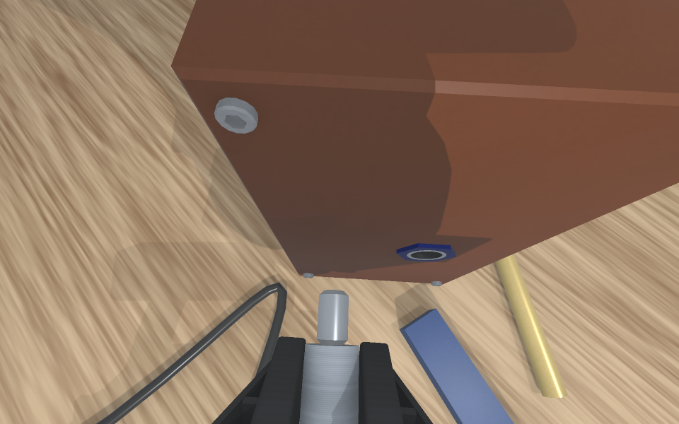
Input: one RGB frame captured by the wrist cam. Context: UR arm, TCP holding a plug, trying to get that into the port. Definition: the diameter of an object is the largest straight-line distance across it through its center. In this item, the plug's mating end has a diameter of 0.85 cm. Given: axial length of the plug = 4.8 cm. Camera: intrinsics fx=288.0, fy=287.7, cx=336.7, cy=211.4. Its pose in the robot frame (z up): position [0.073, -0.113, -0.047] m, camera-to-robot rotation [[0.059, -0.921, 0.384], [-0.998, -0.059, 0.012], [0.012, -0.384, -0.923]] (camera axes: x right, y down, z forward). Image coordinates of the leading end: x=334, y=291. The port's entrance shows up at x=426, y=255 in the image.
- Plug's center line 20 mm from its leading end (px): x=331, y=370
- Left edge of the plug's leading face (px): x=324, y=290
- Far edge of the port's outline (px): x=424, y=258
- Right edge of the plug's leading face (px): x=344, y=291
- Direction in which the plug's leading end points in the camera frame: [0.04, -0.92, 0.38]
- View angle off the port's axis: 76°
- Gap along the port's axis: 11.8 mm
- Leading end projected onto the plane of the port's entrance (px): x=336, y=251
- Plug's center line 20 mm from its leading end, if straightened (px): x=329, y=370
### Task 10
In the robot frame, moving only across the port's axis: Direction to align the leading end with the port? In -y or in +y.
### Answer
-y
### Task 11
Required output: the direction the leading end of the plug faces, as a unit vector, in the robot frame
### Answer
[1.00, 0.02, 0.00]
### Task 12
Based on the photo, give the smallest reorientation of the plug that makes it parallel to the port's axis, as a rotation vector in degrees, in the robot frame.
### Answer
[0, 0, -1]
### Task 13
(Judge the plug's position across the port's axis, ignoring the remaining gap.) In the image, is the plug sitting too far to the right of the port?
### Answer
No
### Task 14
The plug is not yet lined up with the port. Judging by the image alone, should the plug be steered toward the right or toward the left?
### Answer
Toward the right
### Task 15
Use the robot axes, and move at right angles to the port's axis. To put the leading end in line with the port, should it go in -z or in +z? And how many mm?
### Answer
1.6 mm +z
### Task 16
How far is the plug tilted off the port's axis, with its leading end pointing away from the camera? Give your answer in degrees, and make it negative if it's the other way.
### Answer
0
